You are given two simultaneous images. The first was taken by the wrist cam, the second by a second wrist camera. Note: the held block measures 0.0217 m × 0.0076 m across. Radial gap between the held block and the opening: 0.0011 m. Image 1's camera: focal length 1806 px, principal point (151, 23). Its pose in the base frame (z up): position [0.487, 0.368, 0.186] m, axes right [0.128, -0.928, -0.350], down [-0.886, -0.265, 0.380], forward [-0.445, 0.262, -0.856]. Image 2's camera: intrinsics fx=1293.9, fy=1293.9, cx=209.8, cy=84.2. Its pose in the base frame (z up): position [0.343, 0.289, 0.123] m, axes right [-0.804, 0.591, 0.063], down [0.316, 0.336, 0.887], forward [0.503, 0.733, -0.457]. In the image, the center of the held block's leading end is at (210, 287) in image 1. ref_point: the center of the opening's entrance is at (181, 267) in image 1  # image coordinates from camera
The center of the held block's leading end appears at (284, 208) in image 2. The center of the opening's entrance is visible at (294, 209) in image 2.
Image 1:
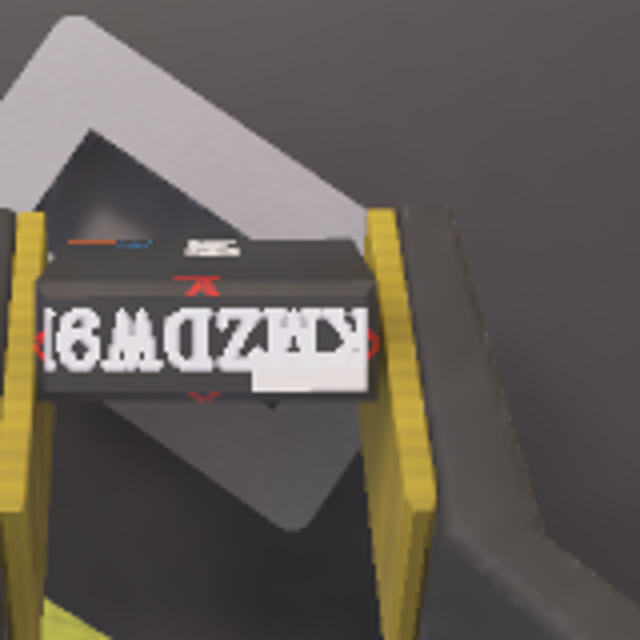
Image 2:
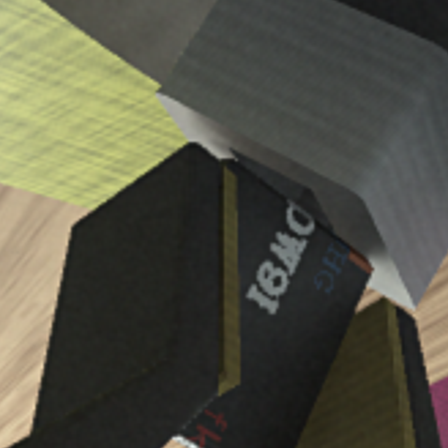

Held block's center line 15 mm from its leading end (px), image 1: (207, 318)
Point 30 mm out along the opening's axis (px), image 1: (184, 263)
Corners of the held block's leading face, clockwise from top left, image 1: (79, 249), (341, 248), (342, 326), (80, 326)
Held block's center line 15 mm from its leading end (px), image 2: (221, 340)
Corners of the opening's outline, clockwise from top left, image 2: (227, 146), (311, 189), (354, 266), (281, 227)
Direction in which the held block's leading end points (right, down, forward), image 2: [0.43, -0.84, 0.33]
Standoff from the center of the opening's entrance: 0.9 mm
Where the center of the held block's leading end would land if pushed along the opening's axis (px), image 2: (289, 200)
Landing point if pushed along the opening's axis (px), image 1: (210, 287)

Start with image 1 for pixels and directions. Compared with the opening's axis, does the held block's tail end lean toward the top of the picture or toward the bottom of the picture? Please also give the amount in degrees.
8° down

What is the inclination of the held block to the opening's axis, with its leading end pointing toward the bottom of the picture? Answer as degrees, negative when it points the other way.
-8

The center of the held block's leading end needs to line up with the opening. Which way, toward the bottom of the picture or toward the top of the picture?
Up

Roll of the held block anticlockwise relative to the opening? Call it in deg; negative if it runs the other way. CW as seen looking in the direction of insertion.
35

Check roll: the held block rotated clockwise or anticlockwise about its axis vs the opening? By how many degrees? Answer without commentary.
35° anticlockwise

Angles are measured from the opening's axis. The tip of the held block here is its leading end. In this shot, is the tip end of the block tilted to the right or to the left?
It's tilted to the right.

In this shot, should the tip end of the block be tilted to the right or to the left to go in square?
It should be tilted to the left.
